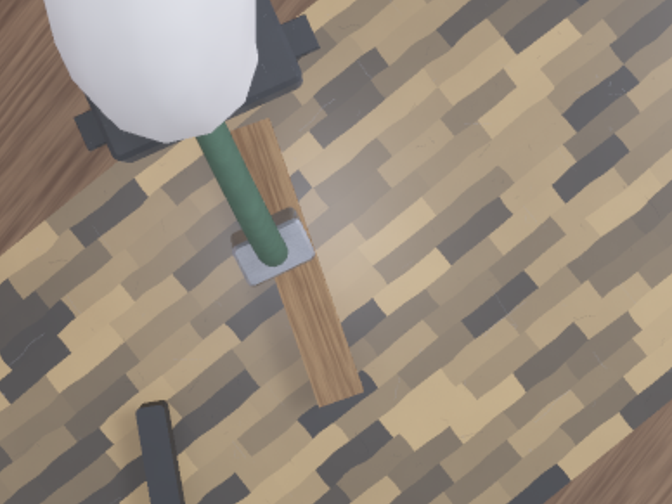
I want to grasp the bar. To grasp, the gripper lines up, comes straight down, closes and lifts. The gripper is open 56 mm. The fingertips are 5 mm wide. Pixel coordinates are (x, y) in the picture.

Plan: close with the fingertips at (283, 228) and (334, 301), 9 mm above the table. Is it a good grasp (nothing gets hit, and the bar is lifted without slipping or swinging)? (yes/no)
no
